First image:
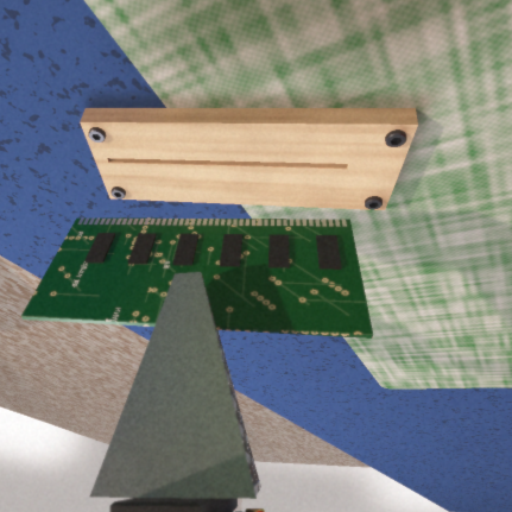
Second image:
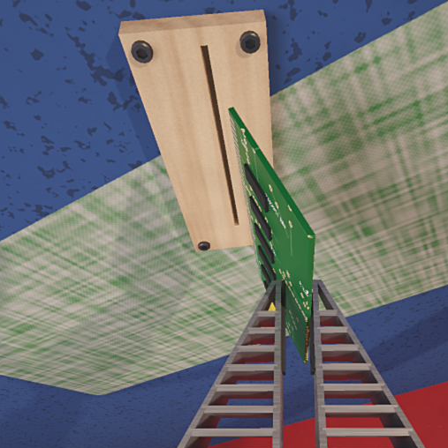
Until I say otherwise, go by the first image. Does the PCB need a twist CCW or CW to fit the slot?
It needs a 2° twist CW.
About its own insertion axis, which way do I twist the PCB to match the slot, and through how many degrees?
Clockwise, through 2 degrees.
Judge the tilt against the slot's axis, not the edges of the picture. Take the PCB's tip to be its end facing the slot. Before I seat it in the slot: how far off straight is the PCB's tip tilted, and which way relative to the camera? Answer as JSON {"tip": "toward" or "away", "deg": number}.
{"tip": "away", "deg": 18}
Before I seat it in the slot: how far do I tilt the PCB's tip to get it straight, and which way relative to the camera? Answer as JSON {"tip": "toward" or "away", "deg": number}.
{"tip": "toward", "deg": 18}
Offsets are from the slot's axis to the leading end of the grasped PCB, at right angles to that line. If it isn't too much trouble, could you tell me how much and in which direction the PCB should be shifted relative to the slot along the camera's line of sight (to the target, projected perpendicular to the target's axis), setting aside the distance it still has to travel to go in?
7 mm away from the camera
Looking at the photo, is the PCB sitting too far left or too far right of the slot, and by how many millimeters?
Too far left, 3 mm
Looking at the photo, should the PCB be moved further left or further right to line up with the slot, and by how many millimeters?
Further right, 3 mm
